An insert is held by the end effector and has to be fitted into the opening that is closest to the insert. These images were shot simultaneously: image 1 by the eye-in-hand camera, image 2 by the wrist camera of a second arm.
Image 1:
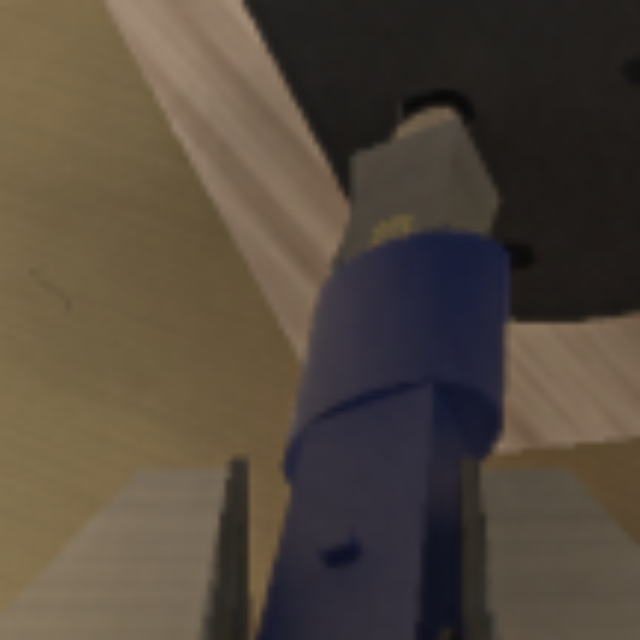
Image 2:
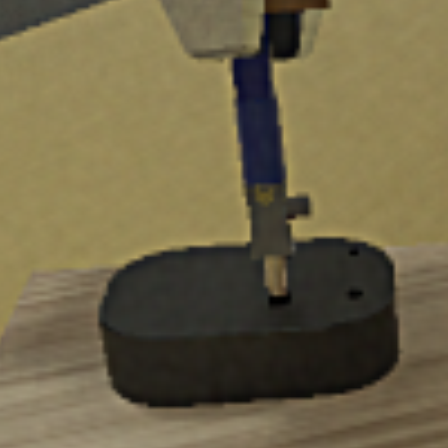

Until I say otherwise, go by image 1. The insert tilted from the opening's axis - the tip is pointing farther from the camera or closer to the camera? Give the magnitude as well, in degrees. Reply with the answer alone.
farther, 12 degrees
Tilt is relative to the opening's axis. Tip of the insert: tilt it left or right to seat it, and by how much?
Right by 10°
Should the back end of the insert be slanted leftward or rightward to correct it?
It should be slanted leftward.
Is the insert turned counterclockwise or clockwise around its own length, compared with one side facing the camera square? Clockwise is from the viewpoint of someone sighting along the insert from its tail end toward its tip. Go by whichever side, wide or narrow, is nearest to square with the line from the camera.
counterclockwise
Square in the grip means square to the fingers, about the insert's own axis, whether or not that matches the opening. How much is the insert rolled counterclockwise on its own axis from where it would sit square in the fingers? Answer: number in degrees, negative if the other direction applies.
25
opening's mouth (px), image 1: (437, 113)
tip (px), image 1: (432, 122)
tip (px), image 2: (278, 294)
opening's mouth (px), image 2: (279, 299)
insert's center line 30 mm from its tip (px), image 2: (255, 97)
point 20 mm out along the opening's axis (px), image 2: (265, 177)
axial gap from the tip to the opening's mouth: 0.9 mm
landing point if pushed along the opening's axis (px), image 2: (279, 299)
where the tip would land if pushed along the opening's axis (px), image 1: (436, 113)
